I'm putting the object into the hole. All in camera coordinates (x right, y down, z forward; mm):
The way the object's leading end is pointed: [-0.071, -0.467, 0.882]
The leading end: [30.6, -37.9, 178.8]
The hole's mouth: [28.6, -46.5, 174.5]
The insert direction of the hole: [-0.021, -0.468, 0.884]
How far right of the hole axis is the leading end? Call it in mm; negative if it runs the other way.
2.1
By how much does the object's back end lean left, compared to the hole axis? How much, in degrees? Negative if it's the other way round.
-2.9
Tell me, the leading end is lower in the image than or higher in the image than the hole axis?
Lower
